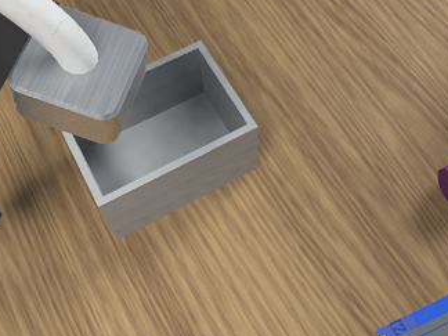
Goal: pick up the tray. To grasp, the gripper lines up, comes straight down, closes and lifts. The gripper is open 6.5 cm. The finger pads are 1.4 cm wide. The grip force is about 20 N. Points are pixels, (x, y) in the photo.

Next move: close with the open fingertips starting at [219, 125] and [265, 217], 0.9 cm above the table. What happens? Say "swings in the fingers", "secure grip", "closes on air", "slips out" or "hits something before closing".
hits something before closing
